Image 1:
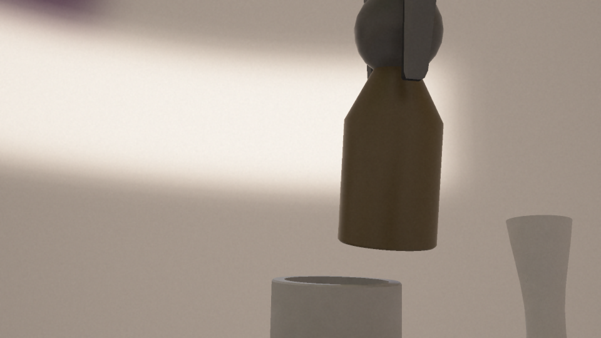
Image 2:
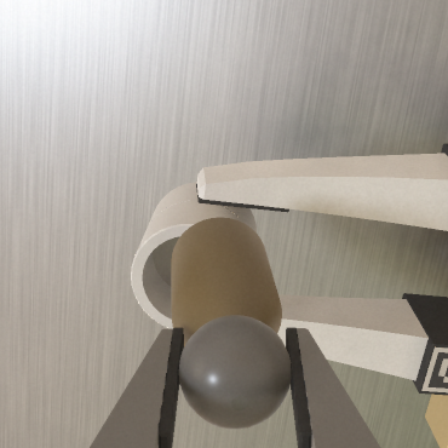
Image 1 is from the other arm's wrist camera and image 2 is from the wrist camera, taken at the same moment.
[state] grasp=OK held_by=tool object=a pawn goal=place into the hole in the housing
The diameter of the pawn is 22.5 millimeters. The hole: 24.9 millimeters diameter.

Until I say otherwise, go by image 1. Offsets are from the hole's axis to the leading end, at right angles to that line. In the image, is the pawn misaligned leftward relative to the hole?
No

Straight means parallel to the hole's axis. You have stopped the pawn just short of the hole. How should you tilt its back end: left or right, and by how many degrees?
Left, 3°

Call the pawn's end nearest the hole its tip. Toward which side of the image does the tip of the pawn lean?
Left

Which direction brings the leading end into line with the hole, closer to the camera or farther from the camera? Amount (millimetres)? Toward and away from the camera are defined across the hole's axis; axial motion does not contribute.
4.9 mm farther

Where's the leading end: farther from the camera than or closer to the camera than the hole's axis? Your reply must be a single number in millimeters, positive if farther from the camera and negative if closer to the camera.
-4.9

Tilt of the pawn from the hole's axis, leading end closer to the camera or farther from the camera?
farther

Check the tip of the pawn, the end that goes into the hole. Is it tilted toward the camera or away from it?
Away from it
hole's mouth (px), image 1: (336, 280)
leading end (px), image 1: (386, 243)
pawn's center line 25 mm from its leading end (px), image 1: (392, 134)
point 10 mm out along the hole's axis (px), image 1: (336, 237)
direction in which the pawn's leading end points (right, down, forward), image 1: [-0.05, 1.00, 0.01]
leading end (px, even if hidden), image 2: (219, 261)
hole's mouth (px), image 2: (191, 281)
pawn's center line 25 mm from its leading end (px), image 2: (226, 310)
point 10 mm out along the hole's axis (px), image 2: (186, 299)
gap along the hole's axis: 9.0 mm
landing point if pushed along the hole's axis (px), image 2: (222, 246)
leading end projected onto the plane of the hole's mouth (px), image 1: (386, 283)
